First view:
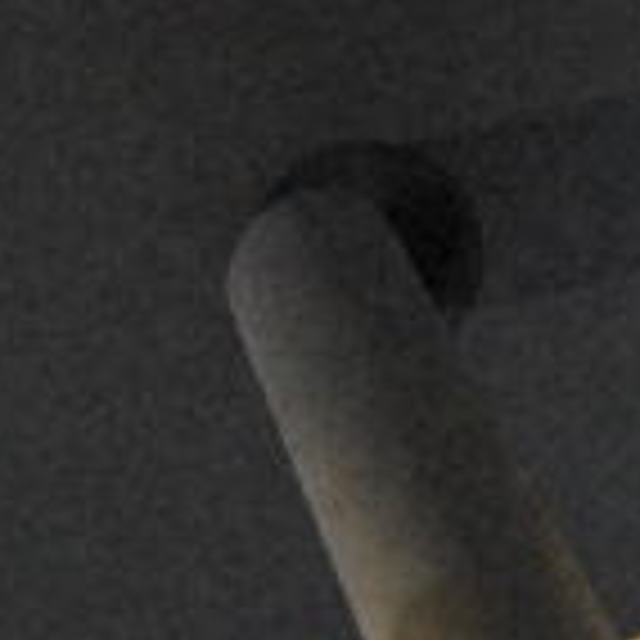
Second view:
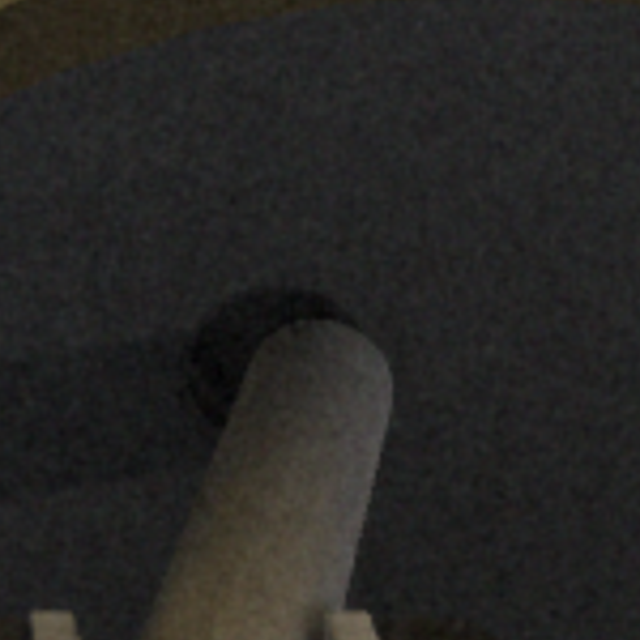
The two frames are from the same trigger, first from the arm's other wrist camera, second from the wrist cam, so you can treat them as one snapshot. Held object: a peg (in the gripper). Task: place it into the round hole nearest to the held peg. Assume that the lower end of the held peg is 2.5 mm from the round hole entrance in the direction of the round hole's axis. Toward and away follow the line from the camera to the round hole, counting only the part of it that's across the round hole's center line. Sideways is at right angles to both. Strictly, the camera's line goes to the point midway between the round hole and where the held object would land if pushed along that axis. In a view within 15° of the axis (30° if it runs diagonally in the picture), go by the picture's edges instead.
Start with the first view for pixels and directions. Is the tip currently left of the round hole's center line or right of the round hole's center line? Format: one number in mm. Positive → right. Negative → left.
-2.9
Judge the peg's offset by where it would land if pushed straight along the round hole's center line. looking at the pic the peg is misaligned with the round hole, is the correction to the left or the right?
to the right
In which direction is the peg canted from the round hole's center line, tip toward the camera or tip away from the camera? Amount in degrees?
Toward, 1°
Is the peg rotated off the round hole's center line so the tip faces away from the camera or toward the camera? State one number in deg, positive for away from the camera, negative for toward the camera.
-1
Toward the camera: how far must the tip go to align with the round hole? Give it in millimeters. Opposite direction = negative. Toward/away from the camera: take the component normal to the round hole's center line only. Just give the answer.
0.7
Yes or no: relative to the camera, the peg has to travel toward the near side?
Yes
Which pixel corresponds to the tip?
[314, 275]
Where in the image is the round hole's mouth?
[366, 257]
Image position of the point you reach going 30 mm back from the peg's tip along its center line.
[432, 521]
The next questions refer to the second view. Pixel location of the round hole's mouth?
[273, 375]
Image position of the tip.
[319, 388]
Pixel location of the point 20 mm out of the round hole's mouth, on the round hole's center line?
[319, 495]
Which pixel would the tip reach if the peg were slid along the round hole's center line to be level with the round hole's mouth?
[313, 374]
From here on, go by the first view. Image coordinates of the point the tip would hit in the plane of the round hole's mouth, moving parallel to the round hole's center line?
[317, 260]
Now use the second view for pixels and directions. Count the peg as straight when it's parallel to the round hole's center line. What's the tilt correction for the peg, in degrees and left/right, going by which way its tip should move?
13° left
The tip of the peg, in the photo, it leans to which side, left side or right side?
right
